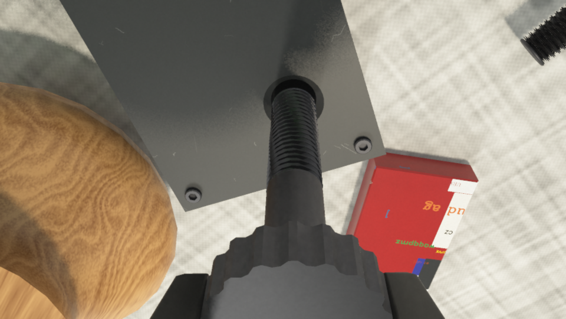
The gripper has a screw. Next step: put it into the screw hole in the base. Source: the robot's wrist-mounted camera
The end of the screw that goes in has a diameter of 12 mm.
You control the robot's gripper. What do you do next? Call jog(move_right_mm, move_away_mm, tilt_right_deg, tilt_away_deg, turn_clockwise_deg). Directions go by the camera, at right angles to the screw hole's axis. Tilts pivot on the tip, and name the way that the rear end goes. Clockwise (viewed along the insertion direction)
jog(0.0, 0.0, 0, -1, 0)
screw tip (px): [293, 106]
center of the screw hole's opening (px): [293, 103]
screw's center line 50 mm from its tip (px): [295, 233]
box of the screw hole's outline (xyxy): [270, 82, 316, 123]
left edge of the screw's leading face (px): [272, 106]
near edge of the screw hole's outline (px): [293, 82]
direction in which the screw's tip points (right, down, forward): [0.01, -0.56, 0.83]
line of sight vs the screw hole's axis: 26.8°
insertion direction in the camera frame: [0.01, -0.55, 0.84]
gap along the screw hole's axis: 2.0 mm
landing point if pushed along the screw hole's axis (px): [293, 103]
